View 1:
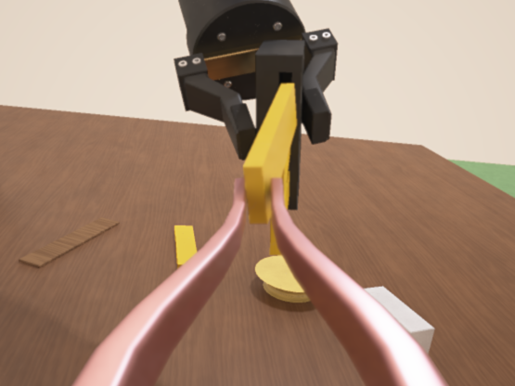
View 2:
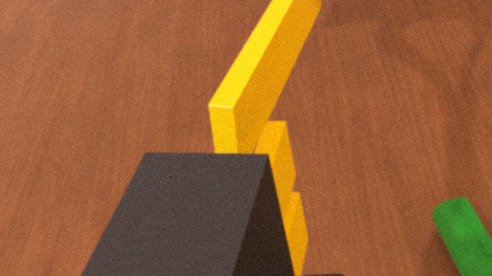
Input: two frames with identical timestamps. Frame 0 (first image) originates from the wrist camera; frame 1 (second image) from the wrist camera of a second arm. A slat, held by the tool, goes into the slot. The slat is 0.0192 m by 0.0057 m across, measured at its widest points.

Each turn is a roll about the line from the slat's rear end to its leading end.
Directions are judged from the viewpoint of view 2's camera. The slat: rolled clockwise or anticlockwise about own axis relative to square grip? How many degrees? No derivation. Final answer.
Clockwise, 5°
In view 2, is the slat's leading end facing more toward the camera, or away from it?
Toward
